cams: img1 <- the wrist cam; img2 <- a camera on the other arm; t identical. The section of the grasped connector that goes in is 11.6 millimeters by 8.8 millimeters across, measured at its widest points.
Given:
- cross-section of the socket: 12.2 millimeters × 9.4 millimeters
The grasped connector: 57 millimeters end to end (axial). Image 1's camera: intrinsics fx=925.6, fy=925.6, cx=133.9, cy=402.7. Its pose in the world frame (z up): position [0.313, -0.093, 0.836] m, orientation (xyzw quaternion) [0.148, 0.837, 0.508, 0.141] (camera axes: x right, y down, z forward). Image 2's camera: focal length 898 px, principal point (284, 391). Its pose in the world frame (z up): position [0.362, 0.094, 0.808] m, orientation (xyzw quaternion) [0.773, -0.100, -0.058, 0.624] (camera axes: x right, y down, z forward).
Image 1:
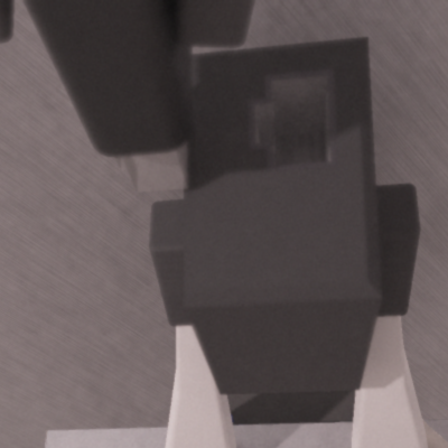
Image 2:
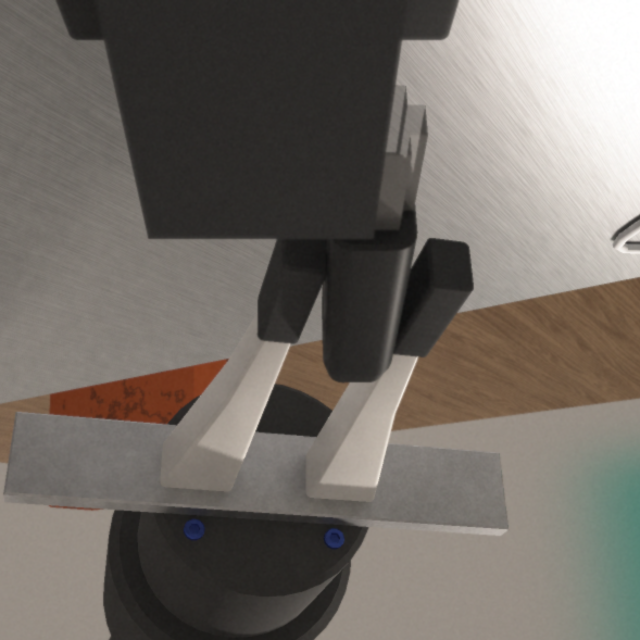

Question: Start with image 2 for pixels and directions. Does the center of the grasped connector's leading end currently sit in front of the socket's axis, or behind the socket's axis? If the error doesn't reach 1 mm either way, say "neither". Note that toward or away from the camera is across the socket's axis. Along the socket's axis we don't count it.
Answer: In front
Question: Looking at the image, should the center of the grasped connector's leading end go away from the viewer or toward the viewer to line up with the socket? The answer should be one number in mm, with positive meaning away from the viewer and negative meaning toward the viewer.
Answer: 3
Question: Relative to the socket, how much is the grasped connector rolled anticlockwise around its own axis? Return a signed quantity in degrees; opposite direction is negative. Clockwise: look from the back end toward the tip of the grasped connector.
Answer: 0
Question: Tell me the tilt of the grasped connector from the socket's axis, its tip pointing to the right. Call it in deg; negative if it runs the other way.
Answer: 0
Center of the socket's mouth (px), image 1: (300, 120)
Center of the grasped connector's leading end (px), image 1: (162, 150)
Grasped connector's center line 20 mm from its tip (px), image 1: (133, 64)
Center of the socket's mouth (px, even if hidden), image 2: (237, 89)
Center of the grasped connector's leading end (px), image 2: (382, 118)
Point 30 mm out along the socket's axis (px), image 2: (246, 236)
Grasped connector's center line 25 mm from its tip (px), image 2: (367, 240)
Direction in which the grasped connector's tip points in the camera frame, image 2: [-0.01, -0.46, -0.89]
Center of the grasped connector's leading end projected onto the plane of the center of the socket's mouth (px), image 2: (383, 109)
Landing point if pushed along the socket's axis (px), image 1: (164, 155)
